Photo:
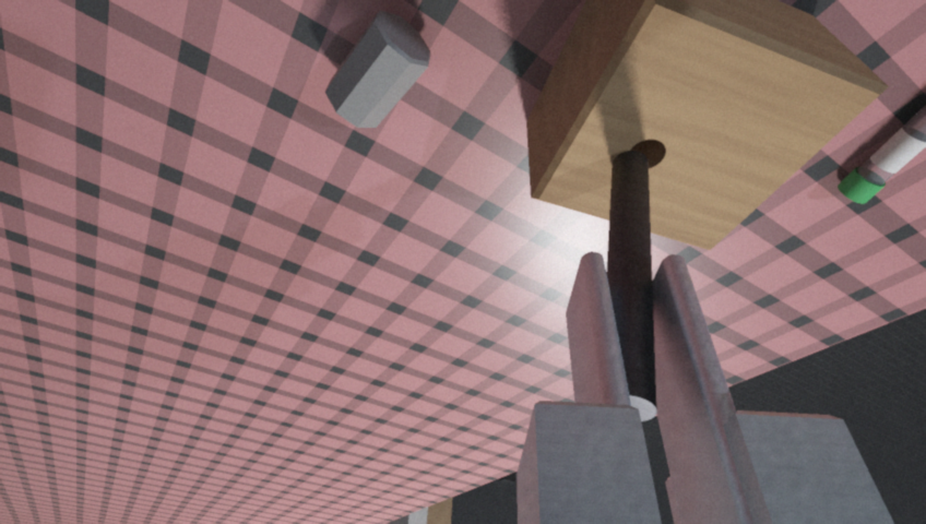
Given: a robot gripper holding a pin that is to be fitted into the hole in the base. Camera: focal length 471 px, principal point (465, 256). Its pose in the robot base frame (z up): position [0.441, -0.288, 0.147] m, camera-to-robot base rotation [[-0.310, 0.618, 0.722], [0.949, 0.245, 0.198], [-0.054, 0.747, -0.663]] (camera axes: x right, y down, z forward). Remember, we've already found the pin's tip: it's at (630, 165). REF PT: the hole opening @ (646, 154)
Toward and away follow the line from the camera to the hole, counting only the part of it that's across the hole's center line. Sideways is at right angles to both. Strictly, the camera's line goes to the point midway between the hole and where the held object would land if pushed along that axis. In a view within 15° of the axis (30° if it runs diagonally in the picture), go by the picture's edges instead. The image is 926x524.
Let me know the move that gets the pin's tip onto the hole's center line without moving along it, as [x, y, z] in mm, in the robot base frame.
[-3.8, 2.7, 0.0]

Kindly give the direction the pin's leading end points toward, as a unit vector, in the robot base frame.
[-0.04, 0.18, -0.98]

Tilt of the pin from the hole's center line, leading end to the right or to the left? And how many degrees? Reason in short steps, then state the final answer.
Leading end at (630, 165)
50 mm back along its center line: (628, 315)
If it were straight, that would be at (675, 322)
The difference has a component of 41.8 px to the left
At about 5.39 px/mm, that's 41.8 / 5.39 = 7.8 mm
Its tail end leans asin(7.8 / 50) = 9° that way, so its leading end points to the right
Final answer: 9° right

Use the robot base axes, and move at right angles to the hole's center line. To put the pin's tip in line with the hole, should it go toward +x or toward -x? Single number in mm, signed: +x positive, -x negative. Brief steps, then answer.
Move to the right ≈ 4.6 mm, along [-0.72, 0.70, 0.00]
Move away from the viewer ≈ -0.7 mm, along [0.70, 0.72, 0.00]
x: 4.6 × -0.72 + -0.7 × 0.7 = -3.8 mm
Final answer: -3.8

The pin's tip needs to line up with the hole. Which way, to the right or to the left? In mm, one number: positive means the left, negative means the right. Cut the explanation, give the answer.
-4.6

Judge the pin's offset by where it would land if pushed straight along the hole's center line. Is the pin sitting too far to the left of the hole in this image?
Yes

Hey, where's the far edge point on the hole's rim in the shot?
(650, 168)

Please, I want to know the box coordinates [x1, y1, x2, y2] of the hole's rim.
[627, 139, 666, 169]

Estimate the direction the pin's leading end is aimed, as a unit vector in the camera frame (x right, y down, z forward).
[0.24, -0.72, 0.65]

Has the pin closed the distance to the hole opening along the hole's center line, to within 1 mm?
yes

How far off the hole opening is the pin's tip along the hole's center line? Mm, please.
1.0 mm

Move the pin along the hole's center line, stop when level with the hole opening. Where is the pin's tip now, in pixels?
(629, 162)
